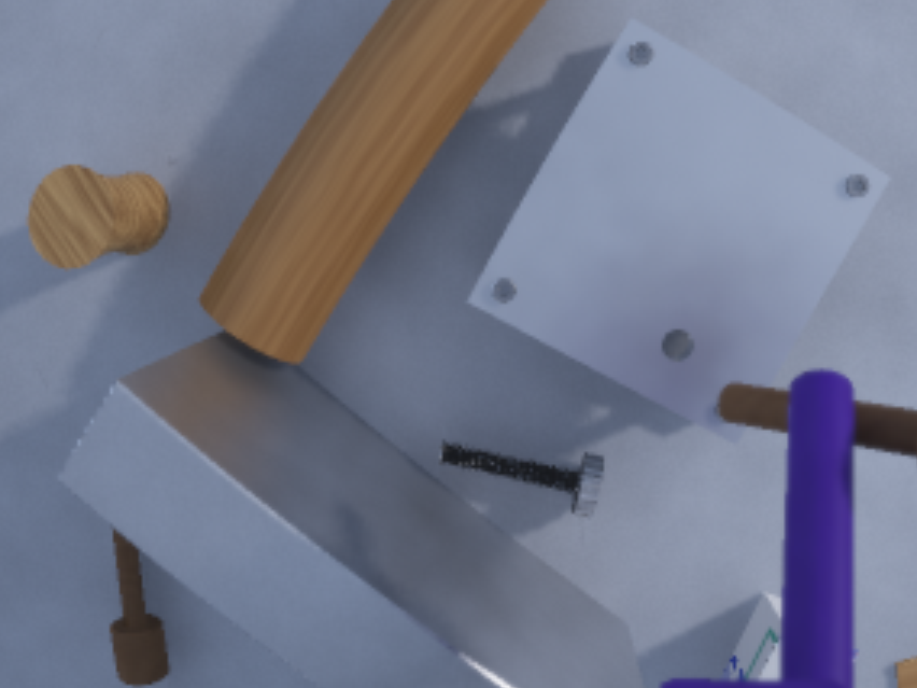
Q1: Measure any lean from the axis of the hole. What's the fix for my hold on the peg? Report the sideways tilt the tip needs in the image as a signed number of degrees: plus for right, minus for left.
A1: 32°
